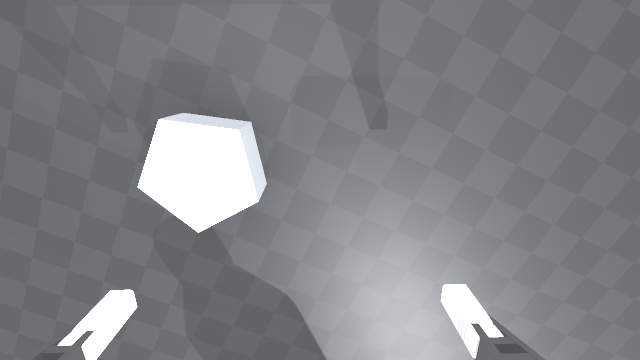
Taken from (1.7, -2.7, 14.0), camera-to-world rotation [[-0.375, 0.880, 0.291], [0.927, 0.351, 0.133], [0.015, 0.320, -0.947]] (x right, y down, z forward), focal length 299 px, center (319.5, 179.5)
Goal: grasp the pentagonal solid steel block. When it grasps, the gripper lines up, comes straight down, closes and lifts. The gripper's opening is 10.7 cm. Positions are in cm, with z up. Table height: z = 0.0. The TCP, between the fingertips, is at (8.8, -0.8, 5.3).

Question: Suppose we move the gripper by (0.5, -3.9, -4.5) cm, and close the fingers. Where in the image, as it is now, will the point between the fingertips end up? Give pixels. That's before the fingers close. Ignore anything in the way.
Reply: (218, 214)

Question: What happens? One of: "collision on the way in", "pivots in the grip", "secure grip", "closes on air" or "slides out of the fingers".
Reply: slides out of the fingers

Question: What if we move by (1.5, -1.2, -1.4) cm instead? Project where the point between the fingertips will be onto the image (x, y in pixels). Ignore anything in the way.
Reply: (252, 292)

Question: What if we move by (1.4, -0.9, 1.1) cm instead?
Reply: (247, 342)

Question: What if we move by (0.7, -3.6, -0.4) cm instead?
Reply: (189, 272)
